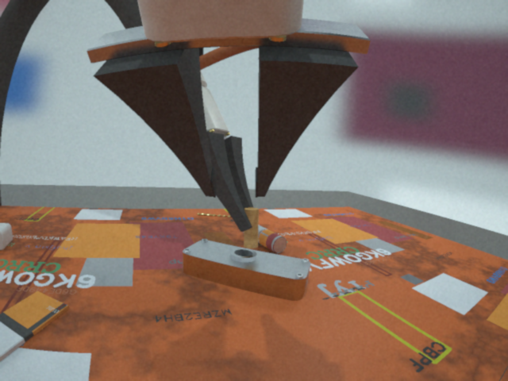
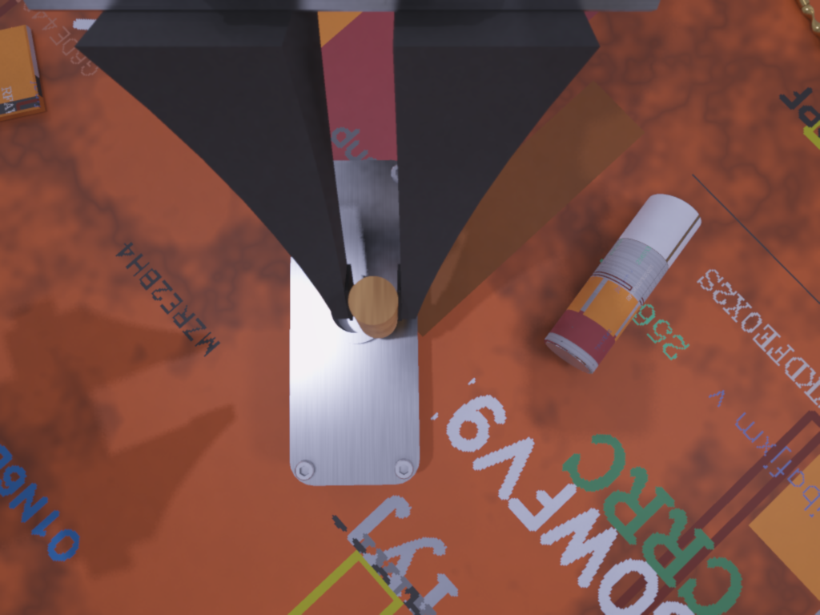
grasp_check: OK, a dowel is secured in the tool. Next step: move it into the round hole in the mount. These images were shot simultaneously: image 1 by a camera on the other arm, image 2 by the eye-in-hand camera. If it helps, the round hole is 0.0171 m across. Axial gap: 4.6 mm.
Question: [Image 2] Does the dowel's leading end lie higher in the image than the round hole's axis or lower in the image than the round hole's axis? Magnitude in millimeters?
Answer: Lower, 3.9 mm

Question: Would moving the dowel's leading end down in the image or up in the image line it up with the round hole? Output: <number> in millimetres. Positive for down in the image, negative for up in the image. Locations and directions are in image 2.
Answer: -3.9

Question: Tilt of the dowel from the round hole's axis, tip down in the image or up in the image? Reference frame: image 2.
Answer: Down

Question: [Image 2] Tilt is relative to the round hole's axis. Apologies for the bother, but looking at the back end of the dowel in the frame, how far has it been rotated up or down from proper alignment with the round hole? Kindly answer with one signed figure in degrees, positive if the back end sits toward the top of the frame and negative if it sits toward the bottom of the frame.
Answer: +5°

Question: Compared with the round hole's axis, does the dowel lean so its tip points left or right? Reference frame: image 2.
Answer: Left

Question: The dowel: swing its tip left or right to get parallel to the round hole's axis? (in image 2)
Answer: Right

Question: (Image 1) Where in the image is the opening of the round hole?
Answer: (243, 252)

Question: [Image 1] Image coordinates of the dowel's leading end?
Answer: (250, 246)

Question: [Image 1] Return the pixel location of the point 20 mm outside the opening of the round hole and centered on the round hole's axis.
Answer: (245, 232)

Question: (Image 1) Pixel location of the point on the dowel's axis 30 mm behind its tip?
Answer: (251, 214)

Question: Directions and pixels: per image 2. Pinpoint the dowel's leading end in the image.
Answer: (377, 319)

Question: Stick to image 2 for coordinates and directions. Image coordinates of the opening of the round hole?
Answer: (354, 308)

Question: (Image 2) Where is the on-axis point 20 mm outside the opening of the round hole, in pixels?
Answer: (347, 303)

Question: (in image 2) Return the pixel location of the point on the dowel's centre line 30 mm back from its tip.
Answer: (374, 303)

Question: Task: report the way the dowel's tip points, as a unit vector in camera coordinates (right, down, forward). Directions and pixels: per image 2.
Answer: [-0.03, 0.16, 0.99]

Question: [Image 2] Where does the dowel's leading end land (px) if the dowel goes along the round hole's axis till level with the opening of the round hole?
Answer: (378, 319)

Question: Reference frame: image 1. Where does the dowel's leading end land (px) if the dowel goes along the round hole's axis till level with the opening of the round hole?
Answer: (250, 250)

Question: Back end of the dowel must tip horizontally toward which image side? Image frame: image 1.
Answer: Right

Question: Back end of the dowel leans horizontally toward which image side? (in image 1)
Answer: Left
